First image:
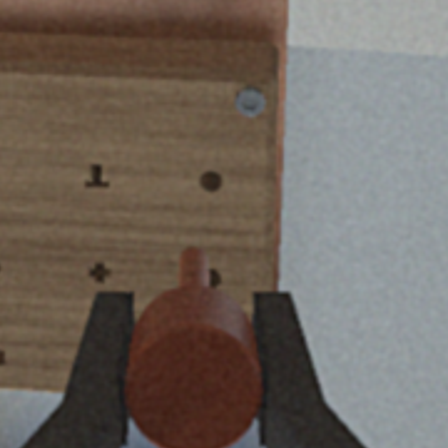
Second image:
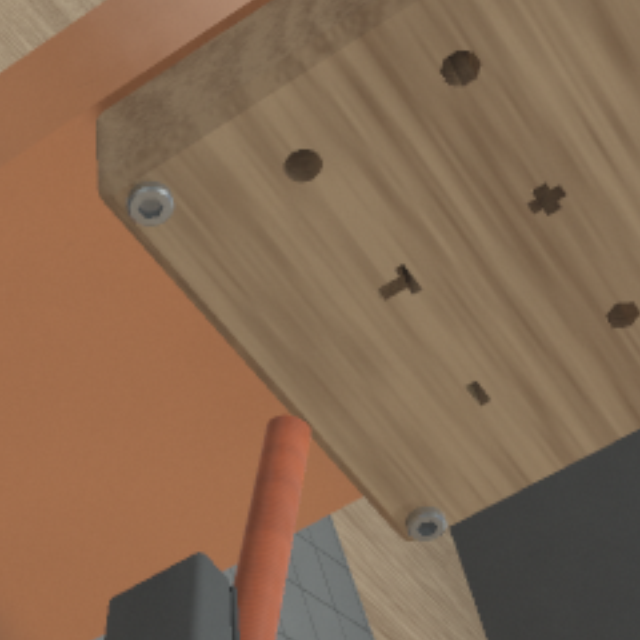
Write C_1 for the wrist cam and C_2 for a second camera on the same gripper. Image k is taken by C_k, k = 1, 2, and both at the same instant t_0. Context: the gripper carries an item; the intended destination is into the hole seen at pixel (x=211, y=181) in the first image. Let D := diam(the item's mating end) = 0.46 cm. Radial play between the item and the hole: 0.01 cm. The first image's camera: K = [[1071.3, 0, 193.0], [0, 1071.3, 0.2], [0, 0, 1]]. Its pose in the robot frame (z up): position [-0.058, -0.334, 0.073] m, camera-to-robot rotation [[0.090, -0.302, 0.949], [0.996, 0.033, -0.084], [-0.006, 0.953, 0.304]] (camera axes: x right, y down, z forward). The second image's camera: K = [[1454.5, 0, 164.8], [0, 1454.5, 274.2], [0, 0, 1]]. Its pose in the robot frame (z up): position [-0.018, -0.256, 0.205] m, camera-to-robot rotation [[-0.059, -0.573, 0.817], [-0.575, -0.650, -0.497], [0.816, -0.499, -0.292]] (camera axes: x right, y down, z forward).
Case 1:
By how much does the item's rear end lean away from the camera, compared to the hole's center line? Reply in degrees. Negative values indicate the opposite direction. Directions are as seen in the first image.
-15
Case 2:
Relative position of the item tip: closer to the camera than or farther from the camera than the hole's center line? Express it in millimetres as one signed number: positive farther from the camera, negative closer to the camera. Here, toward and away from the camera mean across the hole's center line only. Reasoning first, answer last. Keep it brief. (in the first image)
The first image: tip at (193, 259), hole at (211, 181)
The second image: tip at (289, 427), hole at (303, 165)
Let g be the gap along the axis, d the offset away from the first image's camera, and s the offset to the right in the first image
s ≈ -0.9 mm
In the first image it looks 12.7 mm out along the axis: 0.46 g + 0.89 d = 12.7
In the second image it looks 25.4 mm out along the axis: 0.53 g - 0.17 d - 0.83 s = 25.4
Solving: g = 43.8 mm, d = -8.4 mm
Answer: -8.4
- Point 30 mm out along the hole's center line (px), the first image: (198, 260)
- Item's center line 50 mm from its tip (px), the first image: (193, 388)
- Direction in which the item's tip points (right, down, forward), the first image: [0.00, -0.05, 1.00]
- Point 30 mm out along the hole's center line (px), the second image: (340, 307)
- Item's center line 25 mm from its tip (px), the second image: (251, 625)
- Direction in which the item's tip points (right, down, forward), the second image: [0.20, -0.62, 0.76]
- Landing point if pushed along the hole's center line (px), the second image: (244, 199)
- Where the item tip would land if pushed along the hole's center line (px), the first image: (213, 143)
